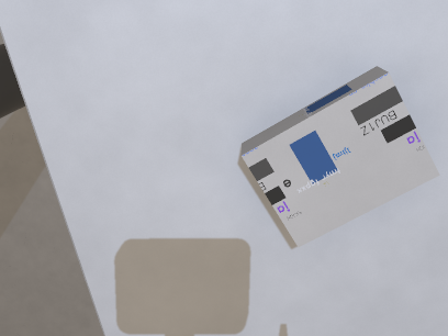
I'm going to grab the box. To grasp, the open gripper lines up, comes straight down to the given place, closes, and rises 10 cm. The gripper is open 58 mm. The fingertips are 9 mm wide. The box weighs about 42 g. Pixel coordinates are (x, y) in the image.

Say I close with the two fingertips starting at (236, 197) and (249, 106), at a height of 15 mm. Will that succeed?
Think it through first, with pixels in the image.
Way in: clear.
The fingers overlap it by 12 mm from their tips.
They meet a corner or a slope.
That's too steep for friction to hold.
Answer: No
